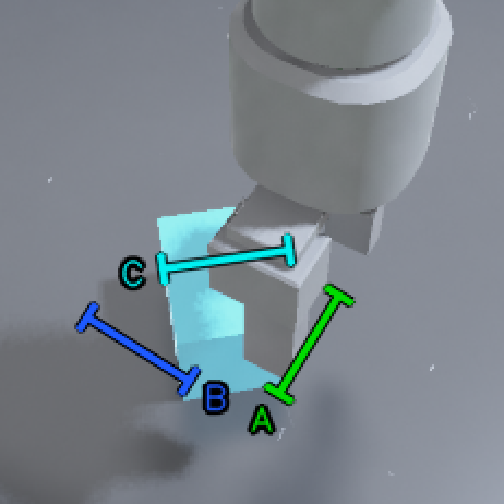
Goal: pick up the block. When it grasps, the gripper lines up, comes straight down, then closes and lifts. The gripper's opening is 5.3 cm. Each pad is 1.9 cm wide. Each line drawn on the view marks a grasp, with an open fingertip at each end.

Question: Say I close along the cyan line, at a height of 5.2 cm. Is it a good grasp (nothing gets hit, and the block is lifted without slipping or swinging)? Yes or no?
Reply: No
